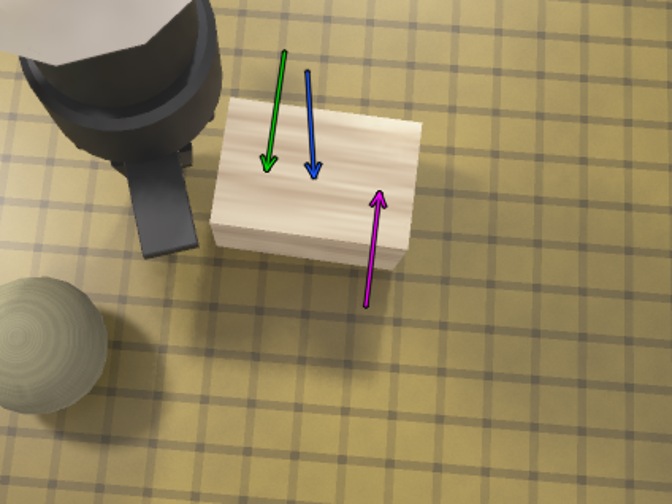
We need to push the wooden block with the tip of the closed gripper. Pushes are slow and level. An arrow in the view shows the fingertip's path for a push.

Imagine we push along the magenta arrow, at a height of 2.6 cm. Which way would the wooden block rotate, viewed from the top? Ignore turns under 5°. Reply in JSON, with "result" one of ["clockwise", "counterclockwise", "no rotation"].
{"result": "counterclockwise"}
